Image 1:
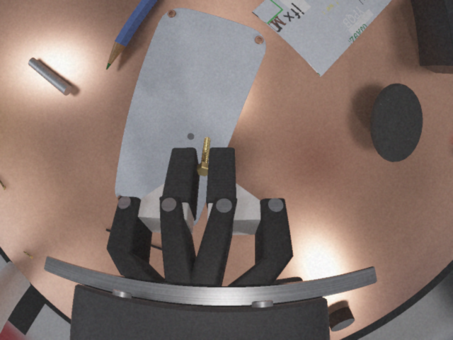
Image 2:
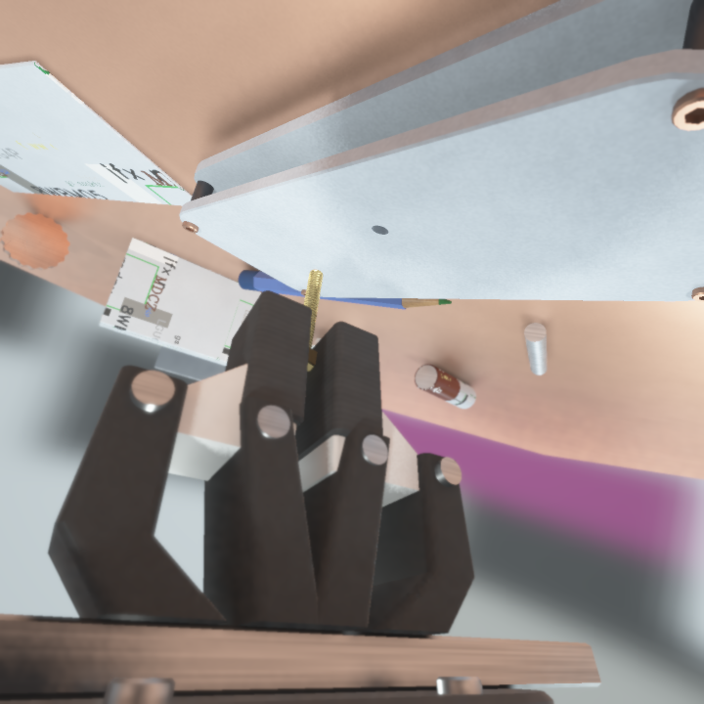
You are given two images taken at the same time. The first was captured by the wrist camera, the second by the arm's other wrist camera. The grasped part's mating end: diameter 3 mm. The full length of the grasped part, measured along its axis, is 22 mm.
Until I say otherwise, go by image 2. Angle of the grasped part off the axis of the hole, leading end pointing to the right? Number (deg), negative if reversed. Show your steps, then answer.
Leading end at (316, 273)
10 mm back along its center line: (309, 312)
If it were straight, that would be at (302, 318)
The difference has a component of 6.4 px to the right
At about 4.99 px/mm, that's 6.4 / 4.99 = 1.3 mm
Its rear end leans asin(1.3 / 10) = 7° that way, so its leading end points to the left
Final answer: -7
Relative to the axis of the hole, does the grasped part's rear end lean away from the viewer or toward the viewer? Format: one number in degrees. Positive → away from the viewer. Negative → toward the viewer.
-21
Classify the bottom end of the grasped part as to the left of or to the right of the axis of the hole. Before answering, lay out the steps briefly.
Leading end at (316, 273), hole at (380, 230)
Gap along the axis ≈ 14.8 mm
Pushed straight in, it lands at (336, 210)
Its miss has a component of 47.8 px to the left
Scale that way ≈ 4.59 px/mm
Offset = 47.8 / 4.59 = 10.4 mm
Final answer: left
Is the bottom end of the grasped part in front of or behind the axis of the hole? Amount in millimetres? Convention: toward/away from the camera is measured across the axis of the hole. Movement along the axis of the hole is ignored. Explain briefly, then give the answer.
Image 2: leading end at (316, 273), hole at (380, 230)
Image 1: leading end at (207, 139), hole at (190, 136)
Let g be the gap along the axis, d the offset away from image 2's camera, and s the offset to the right in image 2
s ≈ -10.4 mm
In image 2 it looks 12.0 mm out along the axis: 0.9 g + 0.43 d + 0.03 s = 12.0
In image 1 it looks 6.5 mm across the axis (right is positive): -0.92 d - 0.4 s = 6.5
Solving: g = 14.9 mm, d = -2.5 mm
Final answer: in front, 2.5 mm
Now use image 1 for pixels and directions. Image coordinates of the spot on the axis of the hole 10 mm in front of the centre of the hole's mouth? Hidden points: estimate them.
(187, 140)
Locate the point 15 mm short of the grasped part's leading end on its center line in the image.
(204, 160)
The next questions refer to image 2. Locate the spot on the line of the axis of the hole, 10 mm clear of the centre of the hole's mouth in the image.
(368, 271)
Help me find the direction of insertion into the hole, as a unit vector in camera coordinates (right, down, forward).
[0.28, -0.95, 0.15]
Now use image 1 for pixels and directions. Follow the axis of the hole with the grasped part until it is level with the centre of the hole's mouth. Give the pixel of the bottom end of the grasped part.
(210, 133)
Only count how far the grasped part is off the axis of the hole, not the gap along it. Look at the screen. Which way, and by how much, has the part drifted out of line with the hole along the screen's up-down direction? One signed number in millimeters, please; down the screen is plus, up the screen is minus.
-1.4 mm
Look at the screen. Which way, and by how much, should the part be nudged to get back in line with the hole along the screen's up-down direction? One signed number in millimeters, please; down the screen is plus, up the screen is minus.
+1.4 mm
